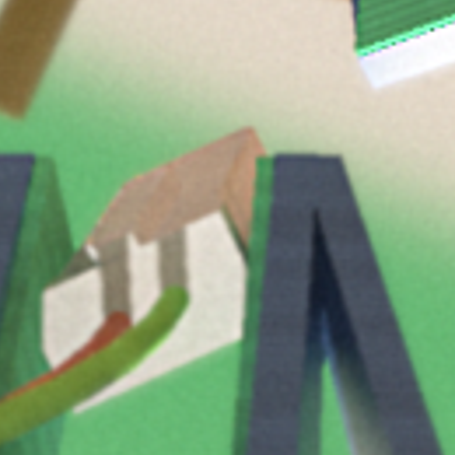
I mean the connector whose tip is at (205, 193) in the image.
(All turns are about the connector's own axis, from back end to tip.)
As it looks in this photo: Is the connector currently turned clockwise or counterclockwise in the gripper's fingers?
counterclockwise
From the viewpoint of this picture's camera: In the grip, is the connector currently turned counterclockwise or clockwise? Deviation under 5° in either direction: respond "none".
counterclockwise
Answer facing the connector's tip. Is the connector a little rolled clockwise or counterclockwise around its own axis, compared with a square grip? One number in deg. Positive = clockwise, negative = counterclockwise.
25
